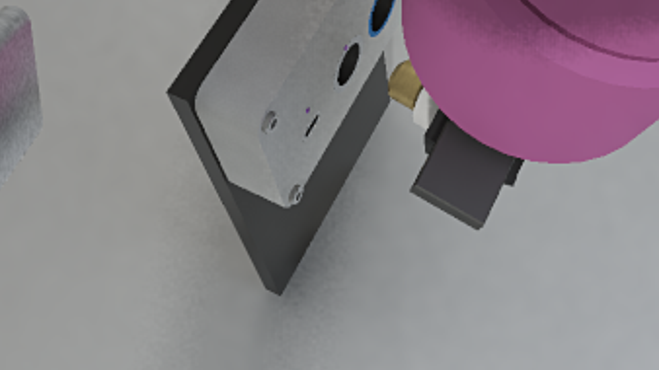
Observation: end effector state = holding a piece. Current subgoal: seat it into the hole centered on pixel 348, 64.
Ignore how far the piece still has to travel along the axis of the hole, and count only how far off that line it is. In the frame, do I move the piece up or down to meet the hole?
down
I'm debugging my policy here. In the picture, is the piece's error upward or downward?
Upward
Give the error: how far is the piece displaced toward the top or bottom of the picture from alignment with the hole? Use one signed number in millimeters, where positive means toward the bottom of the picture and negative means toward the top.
-3 mm
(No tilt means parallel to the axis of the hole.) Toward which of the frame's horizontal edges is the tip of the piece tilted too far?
Toward the top edge
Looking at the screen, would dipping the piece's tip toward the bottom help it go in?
Yes
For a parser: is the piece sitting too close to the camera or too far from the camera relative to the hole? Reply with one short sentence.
It is too far from the camera.
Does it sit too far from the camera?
Yes.
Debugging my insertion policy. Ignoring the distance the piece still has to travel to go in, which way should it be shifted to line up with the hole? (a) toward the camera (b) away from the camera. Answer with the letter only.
a
